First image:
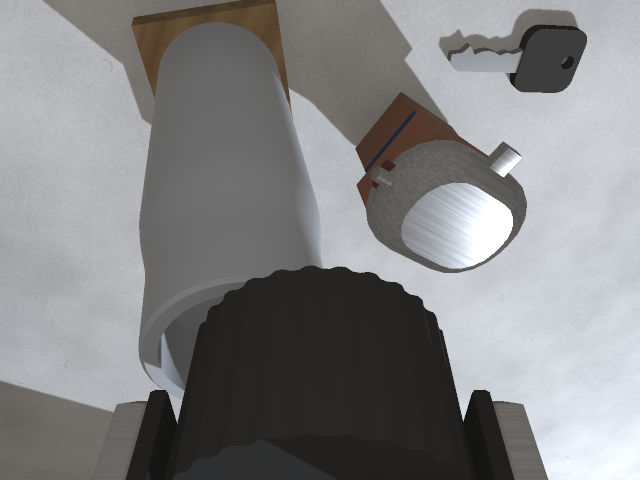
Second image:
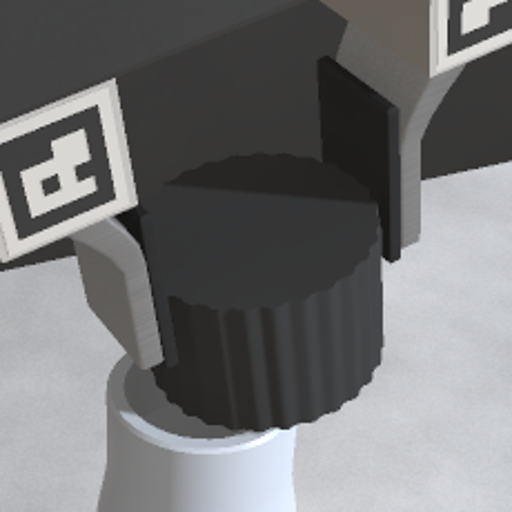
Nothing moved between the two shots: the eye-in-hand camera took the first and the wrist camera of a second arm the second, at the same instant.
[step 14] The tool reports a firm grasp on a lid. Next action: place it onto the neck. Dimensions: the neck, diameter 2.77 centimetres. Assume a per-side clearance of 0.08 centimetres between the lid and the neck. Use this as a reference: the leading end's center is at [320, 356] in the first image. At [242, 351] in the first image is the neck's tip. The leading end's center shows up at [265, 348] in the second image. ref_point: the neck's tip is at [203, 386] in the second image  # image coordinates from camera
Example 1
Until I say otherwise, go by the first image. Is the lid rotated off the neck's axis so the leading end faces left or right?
Right
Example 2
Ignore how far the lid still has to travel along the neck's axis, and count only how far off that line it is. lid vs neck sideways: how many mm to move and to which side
10.4 mm, left
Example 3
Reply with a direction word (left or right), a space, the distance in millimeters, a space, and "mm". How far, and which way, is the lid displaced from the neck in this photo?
right 10.4 mm
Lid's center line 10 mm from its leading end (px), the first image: [320, 421]
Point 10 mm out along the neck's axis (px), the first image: [247, 414]
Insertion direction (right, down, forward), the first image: [-0.17, -0.63, 0.76]
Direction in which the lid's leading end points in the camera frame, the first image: [0.00, -0.64, 0.77]
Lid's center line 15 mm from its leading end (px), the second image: [257, 266]
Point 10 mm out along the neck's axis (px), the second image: [206, 330]
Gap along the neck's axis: 3.1 mm
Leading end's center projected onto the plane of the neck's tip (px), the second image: [264, 364]
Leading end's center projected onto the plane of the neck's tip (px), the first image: [316, 339]
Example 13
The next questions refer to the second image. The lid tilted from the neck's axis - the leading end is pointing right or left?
Right
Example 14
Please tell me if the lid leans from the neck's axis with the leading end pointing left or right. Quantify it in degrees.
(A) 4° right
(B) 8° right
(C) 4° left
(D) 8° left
B
